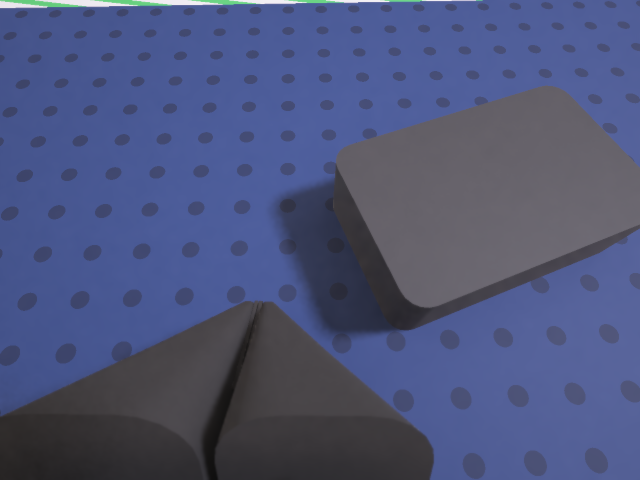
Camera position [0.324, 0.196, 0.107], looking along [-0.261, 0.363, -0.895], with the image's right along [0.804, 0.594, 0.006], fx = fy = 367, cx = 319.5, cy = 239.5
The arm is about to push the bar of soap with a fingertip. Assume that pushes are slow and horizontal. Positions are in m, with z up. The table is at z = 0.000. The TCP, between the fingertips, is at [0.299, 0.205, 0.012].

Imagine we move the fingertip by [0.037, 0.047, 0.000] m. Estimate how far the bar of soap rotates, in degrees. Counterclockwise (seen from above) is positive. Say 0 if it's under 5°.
22
